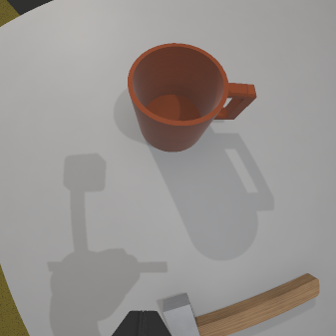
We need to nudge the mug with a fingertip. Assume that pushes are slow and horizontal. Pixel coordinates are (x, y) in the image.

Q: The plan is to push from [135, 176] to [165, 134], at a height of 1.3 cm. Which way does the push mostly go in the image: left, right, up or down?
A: up

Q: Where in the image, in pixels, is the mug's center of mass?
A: [181, 107]

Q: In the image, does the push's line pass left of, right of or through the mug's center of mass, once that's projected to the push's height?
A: Through it

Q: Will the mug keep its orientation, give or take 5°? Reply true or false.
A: true
